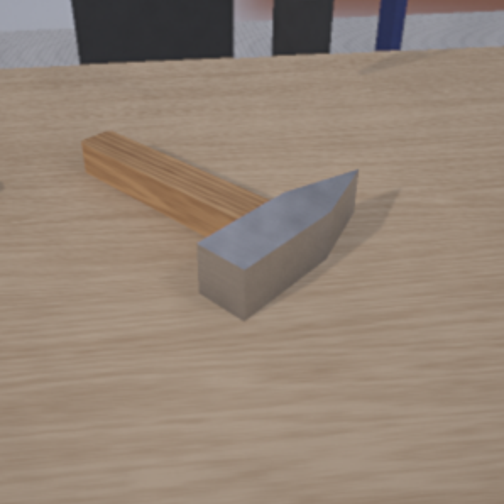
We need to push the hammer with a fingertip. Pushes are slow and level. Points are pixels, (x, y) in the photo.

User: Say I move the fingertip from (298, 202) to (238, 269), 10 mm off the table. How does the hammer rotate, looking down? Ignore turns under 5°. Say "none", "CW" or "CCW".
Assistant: CCW
